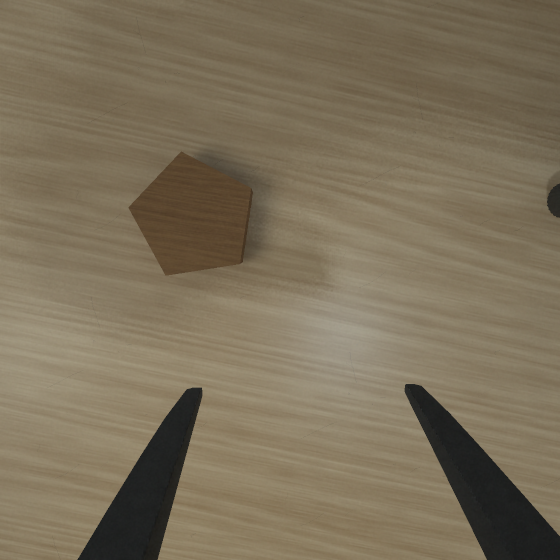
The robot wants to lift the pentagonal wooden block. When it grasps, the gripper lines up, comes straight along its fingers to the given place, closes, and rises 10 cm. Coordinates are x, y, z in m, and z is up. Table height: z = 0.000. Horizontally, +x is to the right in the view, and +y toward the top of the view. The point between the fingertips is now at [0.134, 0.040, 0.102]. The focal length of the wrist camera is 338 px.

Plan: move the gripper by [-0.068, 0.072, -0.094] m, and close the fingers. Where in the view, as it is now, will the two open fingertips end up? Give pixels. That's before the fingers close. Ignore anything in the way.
[126, 222] and [251, 220]

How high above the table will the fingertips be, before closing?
0.008 m

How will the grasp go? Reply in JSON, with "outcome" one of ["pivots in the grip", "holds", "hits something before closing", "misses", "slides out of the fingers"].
{"outcome": "holds"}

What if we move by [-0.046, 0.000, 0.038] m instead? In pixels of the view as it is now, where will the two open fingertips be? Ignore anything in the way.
[9, 450] and [294, 445]

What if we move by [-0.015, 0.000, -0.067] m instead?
[202, 342] and [337, 340]

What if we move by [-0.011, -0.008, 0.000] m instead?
[176, 409] and [377, 406]

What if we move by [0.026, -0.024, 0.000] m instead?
[267, 446] and [465, 443]
